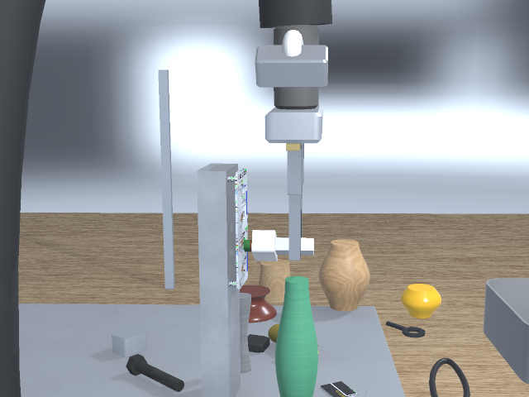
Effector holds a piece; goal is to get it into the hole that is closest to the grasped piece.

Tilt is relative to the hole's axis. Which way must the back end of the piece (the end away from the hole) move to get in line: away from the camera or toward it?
Toward it
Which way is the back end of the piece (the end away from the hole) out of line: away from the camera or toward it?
Away from the camera
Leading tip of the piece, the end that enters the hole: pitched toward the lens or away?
Toward the lens
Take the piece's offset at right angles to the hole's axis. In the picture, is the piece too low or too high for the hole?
It's too low in the picture.
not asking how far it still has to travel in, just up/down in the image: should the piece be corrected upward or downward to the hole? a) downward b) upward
b
